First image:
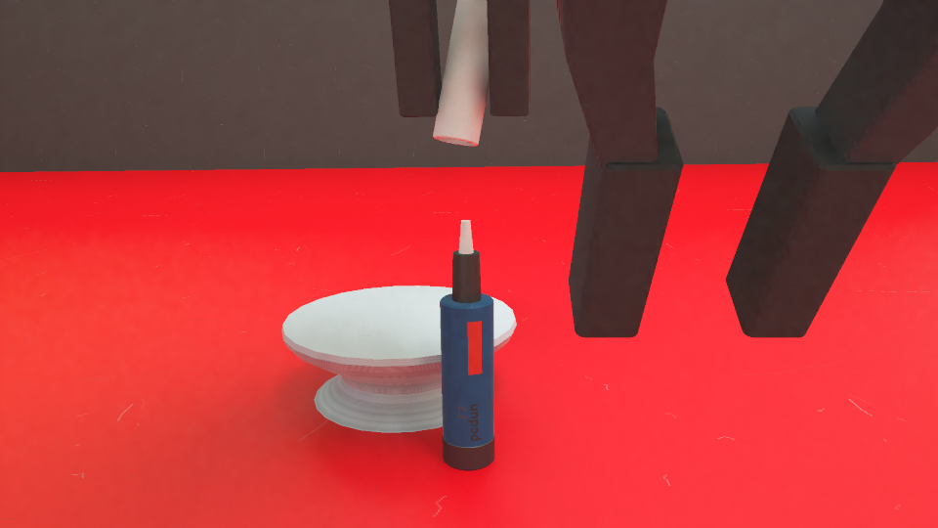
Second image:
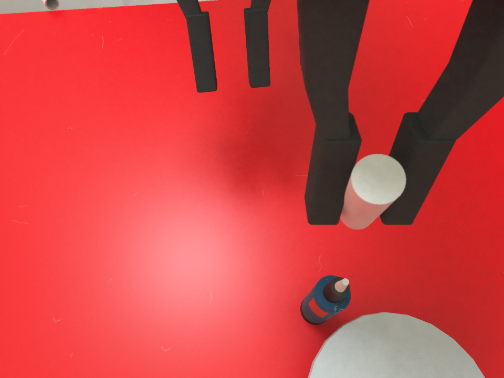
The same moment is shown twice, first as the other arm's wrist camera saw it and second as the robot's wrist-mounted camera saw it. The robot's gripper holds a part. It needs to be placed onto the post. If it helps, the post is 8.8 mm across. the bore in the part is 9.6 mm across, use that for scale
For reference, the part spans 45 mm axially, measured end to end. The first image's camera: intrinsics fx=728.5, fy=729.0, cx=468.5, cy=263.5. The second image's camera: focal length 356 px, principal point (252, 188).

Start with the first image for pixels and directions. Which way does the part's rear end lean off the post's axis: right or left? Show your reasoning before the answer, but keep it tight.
Leading end at (455, 141)
30 mm back along its center line: (476, 25)
If it were straight, that would be at (453, 19)
The difference has a component of 23.2 px right
At about 3.96 px/mm, that's 23.2 / 3.96 = 5.9 mm
Its rear end leans asin(5.9 / 30) = 11° that way, so its leading end points left
=> right
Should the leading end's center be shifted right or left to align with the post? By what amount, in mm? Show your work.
Leading end at (455, 141), post at (465, 220)
Gap along the axis ≈ 24.3 mm
Pushed straight on, it lands at (456, 233)
Its miss has a component of 9.0 px left
Scale that way ≈ 3.58 px/mm
Offset = 9.0 / 3.58 = 2.5 mm
=> right, 2.5 mm
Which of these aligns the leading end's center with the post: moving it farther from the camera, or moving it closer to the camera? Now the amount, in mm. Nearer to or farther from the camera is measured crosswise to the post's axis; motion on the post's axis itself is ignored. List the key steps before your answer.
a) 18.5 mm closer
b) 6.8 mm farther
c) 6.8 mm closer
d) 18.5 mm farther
The first image: leading end at (455, 141), post at (465, 220)
The second image: leading end at (356, 212), post at (345, 281)
Let g be the gap along the axis, d the offset away from the first image's camera, and s the offset to the right in the first image
s ≈ -2.5 mm
In the first image it looks 20.5 mm out along the axis: 0.98 g + 0.19 d = 20.5
In the second image it looks -14.4 mm across the axis (down is positive): 0.85 d - 0.53 s = -14.4
Solving: g = 24.5 mm, d = -18.5 mm
=> d
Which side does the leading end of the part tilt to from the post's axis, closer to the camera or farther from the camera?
closer
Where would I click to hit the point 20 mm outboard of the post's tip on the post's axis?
(464, 151)
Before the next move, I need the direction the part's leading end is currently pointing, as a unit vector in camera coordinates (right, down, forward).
[-0.18, 0.98, 0.04]
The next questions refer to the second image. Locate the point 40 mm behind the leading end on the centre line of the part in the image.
(374, 183)
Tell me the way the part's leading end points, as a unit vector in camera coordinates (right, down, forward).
[0.17, 0.24, 0.96]
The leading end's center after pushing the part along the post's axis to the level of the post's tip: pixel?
(340, 235)
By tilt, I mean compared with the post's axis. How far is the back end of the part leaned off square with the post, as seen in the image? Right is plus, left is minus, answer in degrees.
-10°
